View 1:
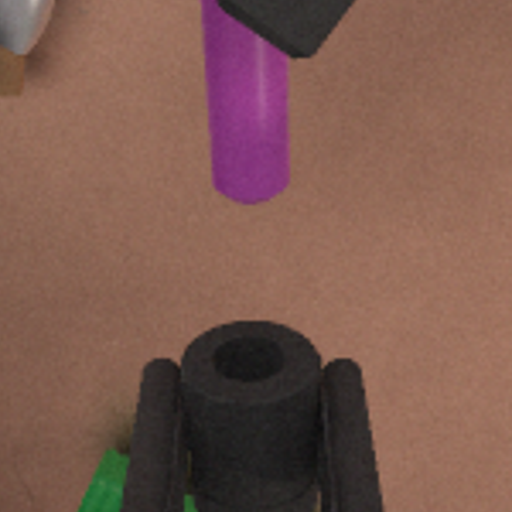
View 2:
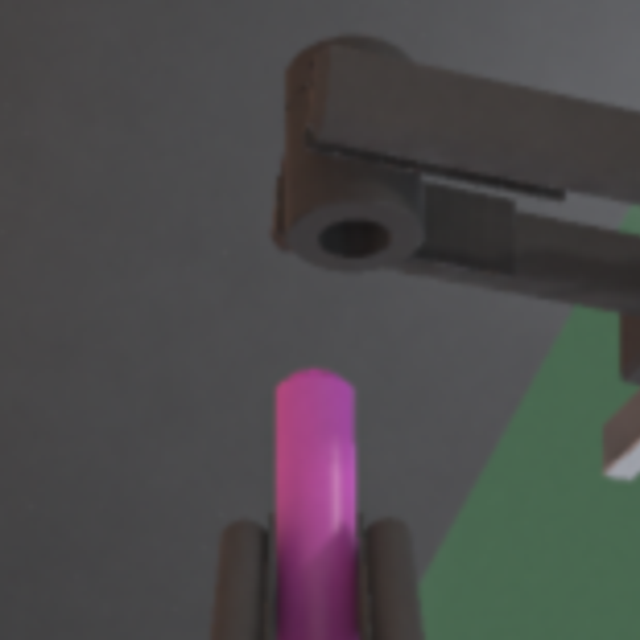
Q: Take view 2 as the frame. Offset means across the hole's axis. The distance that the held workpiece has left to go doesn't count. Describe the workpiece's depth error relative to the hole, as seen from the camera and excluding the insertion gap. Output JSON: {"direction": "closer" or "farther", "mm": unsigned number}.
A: {"direction": "closer", "mm": 2.3}
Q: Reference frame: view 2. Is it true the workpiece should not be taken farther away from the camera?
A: No
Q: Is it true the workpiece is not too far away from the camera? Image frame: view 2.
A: Yes
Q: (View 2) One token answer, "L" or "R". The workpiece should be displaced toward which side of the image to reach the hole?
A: R
